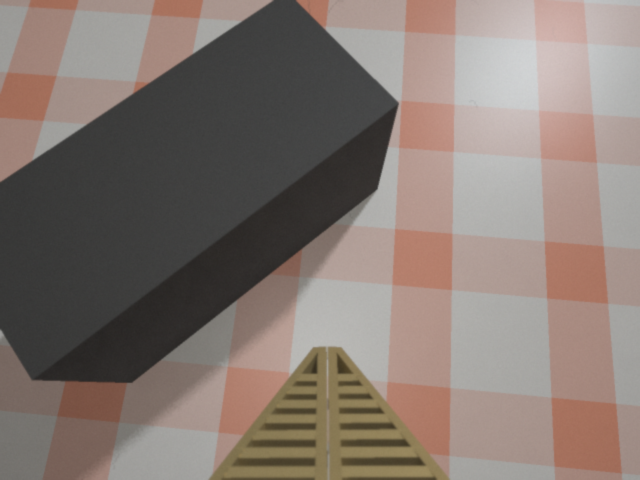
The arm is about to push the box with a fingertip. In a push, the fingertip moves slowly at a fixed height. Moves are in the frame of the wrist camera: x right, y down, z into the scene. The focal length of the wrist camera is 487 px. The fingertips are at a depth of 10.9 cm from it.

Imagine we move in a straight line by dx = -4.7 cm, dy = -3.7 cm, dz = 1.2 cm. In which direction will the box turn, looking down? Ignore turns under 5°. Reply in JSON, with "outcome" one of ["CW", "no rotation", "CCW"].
{"outcome": "CW"}

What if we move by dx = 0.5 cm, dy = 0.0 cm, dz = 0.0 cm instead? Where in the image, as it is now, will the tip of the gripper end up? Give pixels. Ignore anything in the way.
[350, 373]
